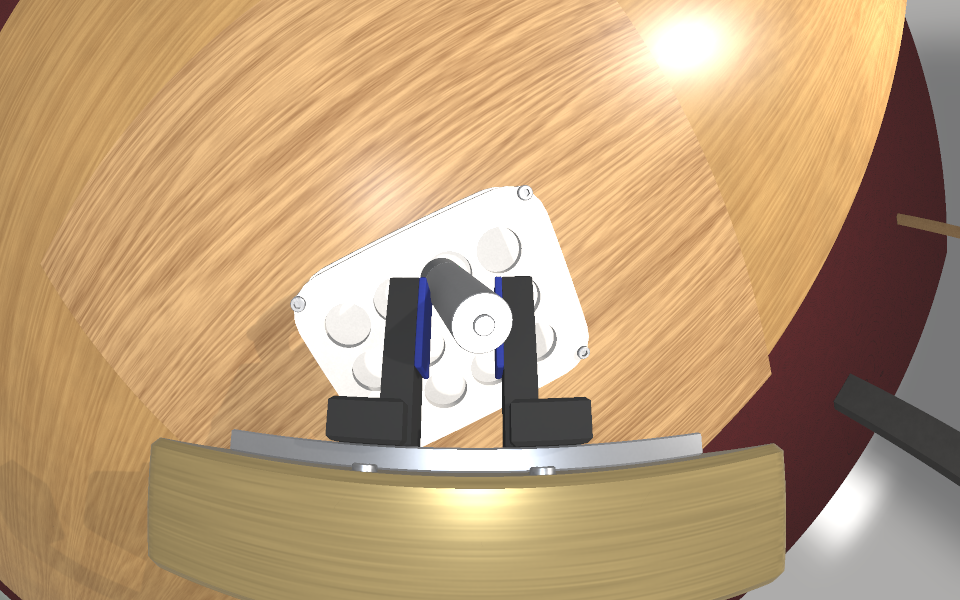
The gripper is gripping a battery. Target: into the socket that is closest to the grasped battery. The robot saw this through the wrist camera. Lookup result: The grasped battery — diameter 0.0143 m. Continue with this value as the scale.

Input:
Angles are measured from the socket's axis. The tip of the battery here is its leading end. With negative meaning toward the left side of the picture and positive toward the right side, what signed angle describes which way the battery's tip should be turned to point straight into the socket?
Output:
+2.5°

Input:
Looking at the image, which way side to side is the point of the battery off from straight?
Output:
Left

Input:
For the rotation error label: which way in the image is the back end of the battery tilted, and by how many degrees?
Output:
Right, 2.5°

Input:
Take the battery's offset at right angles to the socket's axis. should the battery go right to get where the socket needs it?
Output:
yes

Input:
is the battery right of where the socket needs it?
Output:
no
